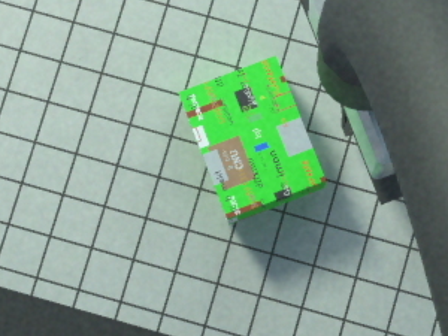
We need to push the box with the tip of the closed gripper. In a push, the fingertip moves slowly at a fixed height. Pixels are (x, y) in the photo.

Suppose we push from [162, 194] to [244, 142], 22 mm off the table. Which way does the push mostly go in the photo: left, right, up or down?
right

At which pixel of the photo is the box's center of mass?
[252, 140]

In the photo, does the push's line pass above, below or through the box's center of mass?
Through it

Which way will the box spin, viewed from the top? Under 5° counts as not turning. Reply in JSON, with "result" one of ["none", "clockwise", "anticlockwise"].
{"result": "none"}
